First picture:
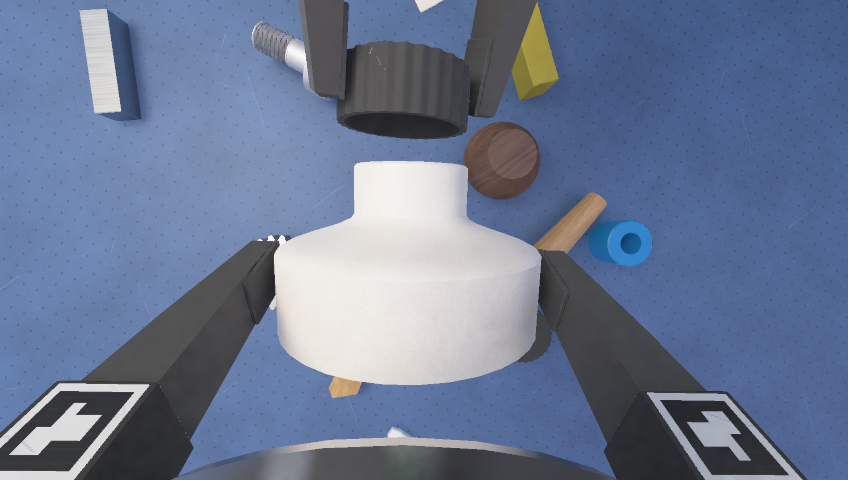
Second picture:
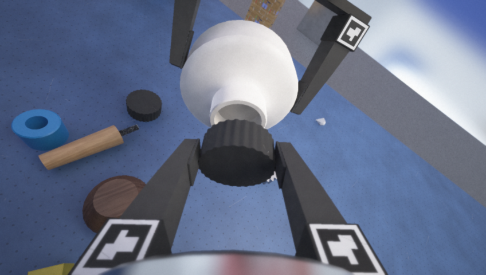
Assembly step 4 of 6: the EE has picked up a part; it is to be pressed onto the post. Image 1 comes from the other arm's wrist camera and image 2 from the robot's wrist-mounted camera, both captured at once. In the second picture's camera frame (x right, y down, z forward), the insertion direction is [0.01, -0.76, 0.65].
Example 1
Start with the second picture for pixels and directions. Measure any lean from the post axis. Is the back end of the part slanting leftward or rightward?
It slants leftward.
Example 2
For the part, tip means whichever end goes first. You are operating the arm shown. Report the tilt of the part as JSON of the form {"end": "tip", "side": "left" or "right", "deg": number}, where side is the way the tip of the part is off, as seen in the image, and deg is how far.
{"end": "tip", "side": "right", "deg": 2.5}
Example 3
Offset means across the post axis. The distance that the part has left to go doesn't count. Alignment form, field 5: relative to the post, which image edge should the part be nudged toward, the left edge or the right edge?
Left edge
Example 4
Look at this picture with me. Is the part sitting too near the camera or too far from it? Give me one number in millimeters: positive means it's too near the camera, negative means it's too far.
-6.3 mm
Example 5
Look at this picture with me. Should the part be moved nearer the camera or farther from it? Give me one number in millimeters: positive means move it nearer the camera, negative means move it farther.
+6.3 mm
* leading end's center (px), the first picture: (402, 127)
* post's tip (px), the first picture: (411, 166)
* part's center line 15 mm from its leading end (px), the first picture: (404, 81)
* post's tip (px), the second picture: (238, 122)
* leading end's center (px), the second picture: (238, 144)
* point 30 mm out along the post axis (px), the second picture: (236, 161)
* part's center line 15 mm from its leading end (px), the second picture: (236, 164)
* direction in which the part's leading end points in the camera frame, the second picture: [0.05, -0.76, 0.65]
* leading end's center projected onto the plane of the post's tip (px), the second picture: (239, 129)
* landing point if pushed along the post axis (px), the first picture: (402, 166)
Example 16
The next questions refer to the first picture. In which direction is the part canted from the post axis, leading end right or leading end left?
left
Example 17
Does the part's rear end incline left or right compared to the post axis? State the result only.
right
